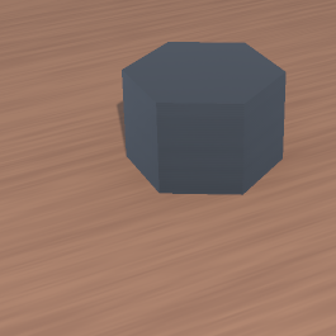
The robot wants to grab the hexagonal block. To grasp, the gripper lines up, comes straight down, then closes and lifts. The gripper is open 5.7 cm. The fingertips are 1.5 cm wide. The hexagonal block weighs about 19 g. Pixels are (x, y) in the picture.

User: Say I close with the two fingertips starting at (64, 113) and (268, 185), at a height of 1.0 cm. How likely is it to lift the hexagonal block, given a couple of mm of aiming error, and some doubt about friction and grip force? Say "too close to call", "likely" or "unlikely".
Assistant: too close to call
